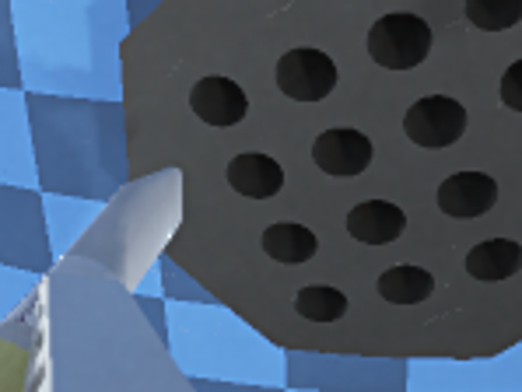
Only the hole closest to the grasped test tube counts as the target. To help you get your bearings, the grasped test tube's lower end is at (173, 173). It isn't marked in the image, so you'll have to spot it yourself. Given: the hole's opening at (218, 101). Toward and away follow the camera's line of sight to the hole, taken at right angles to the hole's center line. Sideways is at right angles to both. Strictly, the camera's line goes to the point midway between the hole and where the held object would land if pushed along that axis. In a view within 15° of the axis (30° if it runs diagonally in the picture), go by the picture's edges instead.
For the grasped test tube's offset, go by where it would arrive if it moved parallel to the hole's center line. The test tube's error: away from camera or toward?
Away from the camera.

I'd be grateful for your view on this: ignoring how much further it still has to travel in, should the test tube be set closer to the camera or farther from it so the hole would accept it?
closer

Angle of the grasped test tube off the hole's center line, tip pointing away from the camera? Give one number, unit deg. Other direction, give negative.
-5

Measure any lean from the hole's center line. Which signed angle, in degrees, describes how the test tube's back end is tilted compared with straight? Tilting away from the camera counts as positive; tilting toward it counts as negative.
+5°

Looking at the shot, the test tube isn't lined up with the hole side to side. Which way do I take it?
Left

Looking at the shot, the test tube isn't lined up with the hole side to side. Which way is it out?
Right

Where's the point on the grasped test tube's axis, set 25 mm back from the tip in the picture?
(117, 248)

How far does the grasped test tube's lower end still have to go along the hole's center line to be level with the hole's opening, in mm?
28.8 mm

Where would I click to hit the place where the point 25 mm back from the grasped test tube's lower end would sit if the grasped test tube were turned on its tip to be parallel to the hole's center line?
(119, 240)

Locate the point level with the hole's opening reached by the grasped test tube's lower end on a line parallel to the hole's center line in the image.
(220, 111)

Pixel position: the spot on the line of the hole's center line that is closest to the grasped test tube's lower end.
(171, 163)
